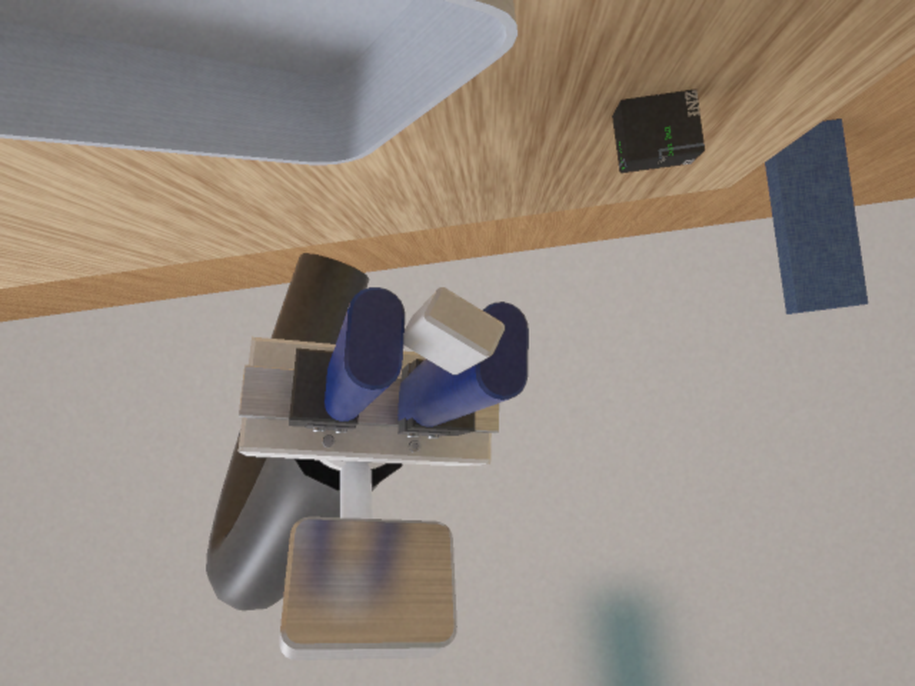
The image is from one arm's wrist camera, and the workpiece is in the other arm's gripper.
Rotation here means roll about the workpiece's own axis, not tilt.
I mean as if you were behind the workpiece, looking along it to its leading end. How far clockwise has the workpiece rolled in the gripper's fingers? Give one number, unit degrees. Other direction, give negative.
-25

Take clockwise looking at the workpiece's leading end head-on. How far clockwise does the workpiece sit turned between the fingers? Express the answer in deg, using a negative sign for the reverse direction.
+25

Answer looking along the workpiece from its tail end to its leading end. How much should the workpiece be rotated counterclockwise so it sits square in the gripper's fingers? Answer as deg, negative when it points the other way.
-25

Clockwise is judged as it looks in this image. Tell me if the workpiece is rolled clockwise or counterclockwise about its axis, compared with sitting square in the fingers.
clockwise
